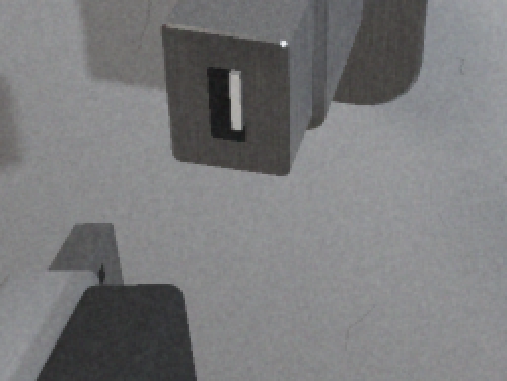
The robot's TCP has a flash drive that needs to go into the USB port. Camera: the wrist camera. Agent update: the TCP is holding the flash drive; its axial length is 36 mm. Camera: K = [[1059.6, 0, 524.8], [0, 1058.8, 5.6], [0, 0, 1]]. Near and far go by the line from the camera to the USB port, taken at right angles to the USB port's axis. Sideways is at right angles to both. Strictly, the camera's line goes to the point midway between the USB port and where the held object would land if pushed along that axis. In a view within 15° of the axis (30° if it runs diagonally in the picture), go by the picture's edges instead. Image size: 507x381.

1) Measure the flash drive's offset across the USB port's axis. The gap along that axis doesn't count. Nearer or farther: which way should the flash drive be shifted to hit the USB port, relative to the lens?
Nearer
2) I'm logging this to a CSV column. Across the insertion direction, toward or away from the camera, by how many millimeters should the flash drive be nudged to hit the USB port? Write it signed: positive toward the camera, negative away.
10.1
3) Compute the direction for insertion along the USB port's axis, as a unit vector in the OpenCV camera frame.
[0.08, -0.56, 0.83]
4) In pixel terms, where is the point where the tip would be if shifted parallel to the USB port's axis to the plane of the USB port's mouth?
[170, 138]
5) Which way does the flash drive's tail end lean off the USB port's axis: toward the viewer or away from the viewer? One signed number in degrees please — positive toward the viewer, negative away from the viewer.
13
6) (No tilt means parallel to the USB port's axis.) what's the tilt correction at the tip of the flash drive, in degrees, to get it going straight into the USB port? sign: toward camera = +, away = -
+13°
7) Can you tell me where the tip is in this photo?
[102, 263]
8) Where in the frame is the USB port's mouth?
[227, 105]
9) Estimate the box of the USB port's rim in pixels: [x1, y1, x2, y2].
[206, 66, 246, 142]
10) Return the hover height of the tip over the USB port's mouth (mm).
23.0
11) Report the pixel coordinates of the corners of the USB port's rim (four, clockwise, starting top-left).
[206, 66], [244, 71], [246, 142], [211, 137]
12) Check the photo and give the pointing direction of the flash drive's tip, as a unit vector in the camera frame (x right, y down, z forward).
[-0.03, -0.39, 0.92]
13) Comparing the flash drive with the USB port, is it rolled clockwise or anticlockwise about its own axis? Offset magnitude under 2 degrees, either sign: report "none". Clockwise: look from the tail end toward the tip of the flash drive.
Anticlockwise
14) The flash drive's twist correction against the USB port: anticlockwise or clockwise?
The twist correction is clockwise.
